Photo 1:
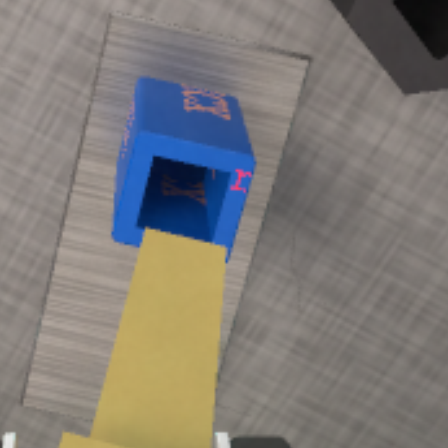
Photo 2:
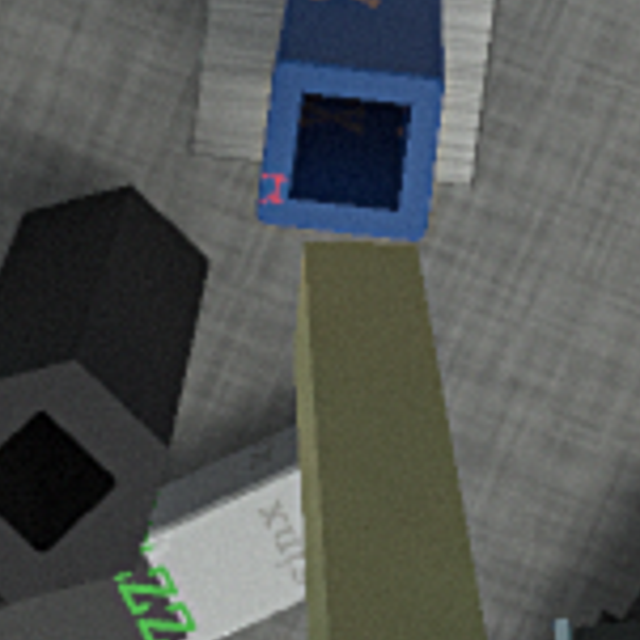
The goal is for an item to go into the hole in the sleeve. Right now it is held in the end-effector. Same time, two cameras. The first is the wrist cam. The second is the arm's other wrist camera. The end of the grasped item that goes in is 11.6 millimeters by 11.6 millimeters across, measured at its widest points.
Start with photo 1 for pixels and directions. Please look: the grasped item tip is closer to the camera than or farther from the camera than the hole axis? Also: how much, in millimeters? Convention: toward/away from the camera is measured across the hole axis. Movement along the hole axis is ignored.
Closer, 1 mm
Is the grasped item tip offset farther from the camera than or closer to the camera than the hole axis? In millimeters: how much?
Closer, 1 mm
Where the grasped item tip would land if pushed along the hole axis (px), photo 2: (365, 154)
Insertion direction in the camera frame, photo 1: [0.05, -0.28, 0.96]
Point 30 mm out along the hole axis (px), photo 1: (190, 282)
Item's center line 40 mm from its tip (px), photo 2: (388, 597)
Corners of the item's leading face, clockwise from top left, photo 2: (303, 241), (416, 243), (406, 352), (293, 350)
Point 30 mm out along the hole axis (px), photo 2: (336, 302)
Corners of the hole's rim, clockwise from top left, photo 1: (153, 155), (231, 172), (211, 244), (135, 227)
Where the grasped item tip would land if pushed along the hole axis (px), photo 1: (172, 197)
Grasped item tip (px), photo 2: (355, 297)
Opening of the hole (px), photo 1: (182, 200)
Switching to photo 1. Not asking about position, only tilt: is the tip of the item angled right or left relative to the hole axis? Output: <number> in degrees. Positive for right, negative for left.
+6
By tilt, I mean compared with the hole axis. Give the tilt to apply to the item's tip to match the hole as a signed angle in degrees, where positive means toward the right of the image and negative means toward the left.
-6°
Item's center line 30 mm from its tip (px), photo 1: (157, 386)
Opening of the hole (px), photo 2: (350, 151)
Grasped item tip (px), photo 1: (177, 274)
